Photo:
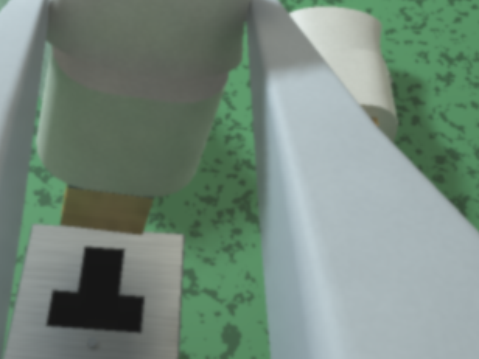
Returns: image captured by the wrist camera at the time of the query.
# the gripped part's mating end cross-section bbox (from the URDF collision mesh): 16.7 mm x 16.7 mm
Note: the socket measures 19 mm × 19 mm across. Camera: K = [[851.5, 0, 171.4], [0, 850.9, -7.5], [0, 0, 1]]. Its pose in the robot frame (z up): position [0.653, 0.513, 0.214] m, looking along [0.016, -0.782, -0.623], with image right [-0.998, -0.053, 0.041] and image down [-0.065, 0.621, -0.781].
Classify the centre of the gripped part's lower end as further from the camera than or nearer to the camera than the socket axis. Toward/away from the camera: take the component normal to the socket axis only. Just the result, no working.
Further
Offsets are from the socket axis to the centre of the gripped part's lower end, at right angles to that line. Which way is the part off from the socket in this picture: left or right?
right
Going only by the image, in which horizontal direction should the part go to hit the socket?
Leftward
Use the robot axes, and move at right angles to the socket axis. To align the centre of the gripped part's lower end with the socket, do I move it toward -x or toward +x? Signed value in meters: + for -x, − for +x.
0.0000
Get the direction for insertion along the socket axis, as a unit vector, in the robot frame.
[0.00, 0.00, -1.00]
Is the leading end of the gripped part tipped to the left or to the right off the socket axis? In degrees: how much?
9° left
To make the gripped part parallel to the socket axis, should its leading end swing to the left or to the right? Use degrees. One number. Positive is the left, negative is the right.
-9
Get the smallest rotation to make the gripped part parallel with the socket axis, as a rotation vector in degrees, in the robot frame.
[0, 9, 0]
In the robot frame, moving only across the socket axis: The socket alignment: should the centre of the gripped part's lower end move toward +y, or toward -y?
+y
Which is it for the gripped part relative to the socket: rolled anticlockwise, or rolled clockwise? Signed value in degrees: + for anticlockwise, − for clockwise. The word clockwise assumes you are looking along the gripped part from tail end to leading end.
3
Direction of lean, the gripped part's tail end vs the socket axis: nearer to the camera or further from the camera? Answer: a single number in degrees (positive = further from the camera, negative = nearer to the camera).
-1
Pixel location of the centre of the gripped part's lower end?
[103, 198]
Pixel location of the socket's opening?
[99, 286]
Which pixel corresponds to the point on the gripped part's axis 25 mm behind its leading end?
[123, 117]
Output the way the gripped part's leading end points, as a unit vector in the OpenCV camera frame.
[-0.20, 0.76, 0.62]
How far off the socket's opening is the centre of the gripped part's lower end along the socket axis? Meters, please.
0.0190 m
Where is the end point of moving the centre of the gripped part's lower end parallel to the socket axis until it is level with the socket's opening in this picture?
[104, 252]
